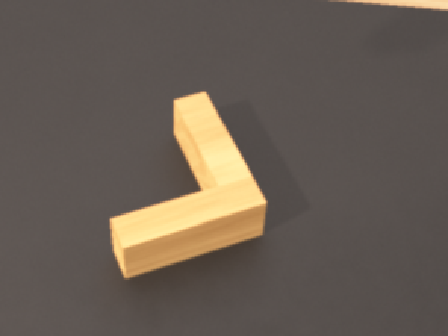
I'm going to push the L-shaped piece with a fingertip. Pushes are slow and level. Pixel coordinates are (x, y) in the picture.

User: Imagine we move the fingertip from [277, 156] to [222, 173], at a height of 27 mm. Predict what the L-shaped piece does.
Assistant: It slides along with almost no turn.
